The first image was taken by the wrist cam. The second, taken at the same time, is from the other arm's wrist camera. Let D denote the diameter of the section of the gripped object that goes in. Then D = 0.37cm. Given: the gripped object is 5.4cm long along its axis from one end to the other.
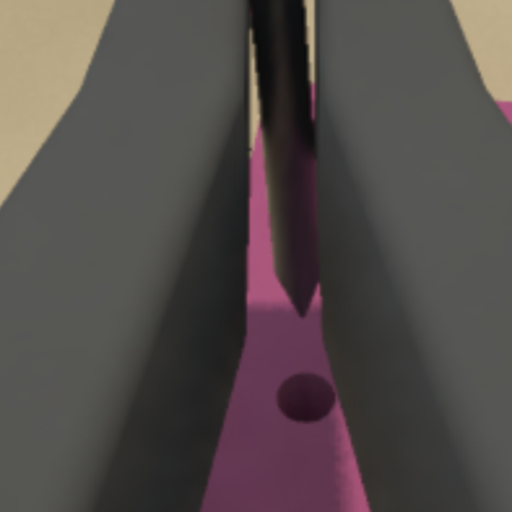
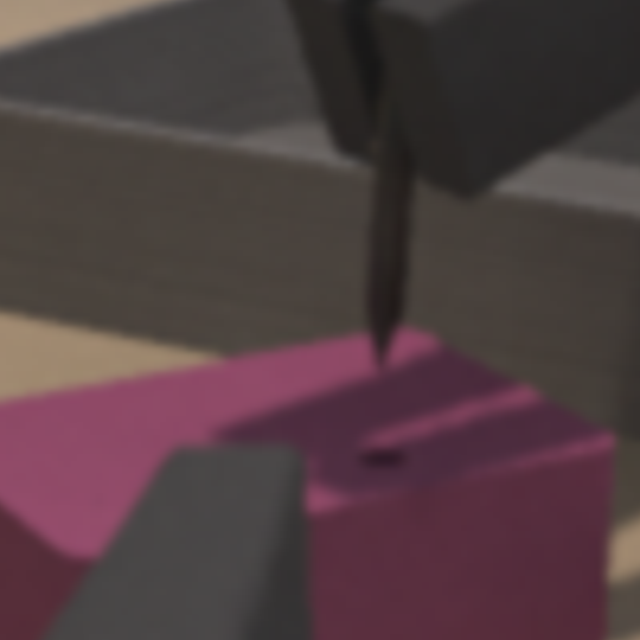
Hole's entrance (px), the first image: [305, 397]
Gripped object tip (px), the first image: [302, 314]
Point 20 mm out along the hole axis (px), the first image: [306, 220]
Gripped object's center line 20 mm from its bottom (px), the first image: [287, 131]
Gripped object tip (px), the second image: [379, 366]
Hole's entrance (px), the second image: [382, 457]
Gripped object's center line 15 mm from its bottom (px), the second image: [392, 203]
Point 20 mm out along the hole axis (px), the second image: [387, 241]
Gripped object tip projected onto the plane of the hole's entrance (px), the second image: [377, 460]
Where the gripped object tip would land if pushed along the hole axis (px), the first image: [302, 389]

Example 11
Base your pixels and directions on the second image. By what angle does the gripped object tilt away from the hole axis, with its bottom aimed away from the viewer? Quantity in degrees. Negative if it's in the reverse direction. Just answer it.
1.4

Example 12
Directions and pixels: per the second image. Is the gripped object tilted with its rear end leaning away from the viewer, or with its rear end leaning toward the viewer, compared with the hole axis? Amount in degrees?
1.4° toward

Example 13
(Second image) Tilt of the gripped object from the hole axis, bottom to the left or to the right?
Left

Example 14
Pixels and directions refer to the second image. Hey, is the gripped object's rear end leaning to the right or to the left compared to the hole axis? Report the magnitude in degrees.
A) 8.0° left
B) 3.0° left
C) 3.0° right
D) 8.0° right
C

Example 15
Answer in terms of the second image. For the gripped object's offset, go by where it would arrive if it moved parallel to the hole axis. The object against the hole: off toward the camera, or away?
toward the camera

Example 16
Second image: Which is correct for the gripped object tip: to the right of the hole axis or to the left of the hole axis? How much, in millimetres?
0.4 mm left
